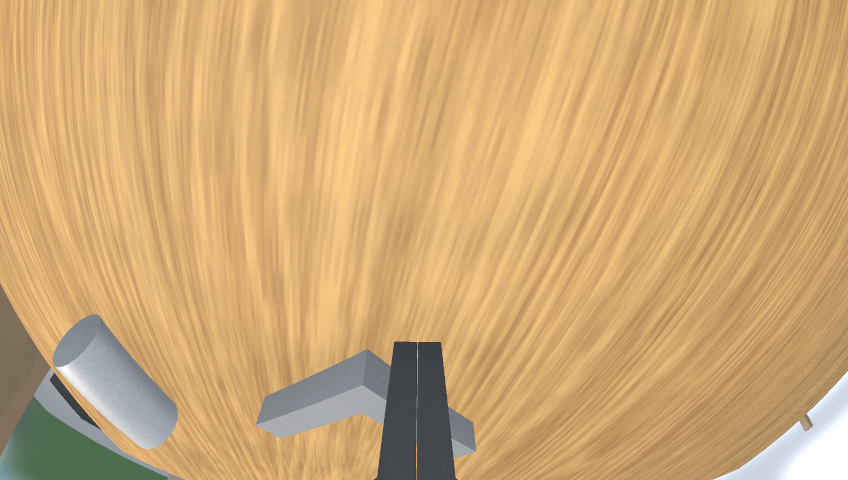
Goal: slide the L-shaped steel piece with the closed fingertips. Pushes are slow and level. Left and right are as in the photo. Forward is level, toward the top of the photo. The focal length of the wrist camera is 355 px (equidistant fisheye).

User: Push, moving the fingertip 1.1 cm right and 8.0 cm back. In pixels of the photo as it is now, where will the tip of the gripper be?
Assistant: (440, 448)

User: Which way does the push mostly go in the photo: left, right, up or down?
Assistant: down

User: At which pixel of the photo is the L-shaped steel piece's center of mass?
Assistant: (367, 411)

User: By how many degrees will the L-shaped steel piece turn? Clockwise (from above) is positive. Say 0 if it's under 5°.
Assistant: 22
